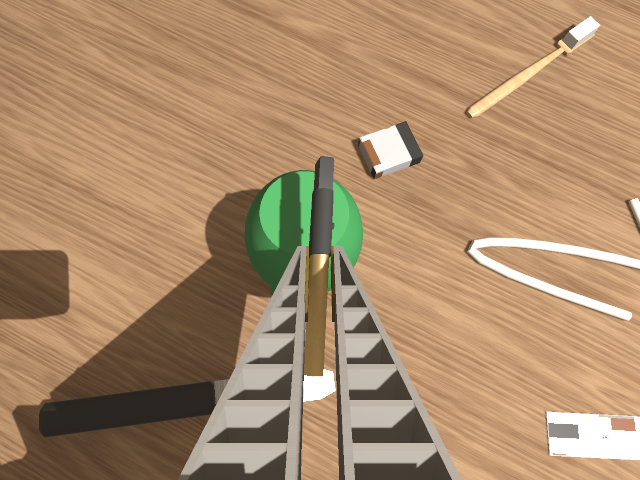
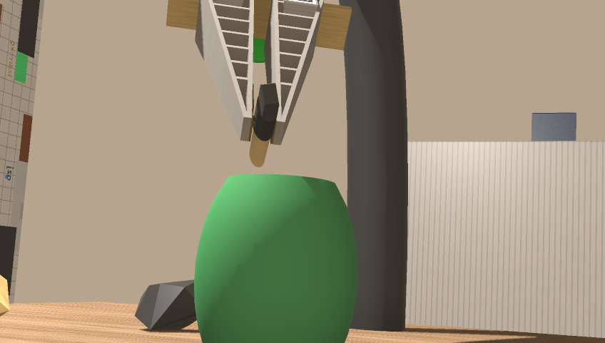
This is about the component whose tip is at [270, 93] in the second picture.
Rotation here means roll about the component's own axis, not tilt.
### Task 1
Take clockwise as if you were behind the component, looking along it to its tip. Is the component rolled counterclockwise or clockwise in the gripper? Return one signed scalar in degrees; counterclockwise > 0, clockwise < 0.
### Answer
-13.8

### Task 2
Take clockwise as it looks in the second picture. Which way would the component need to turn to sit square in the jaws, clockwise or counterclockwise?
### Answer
clockwise
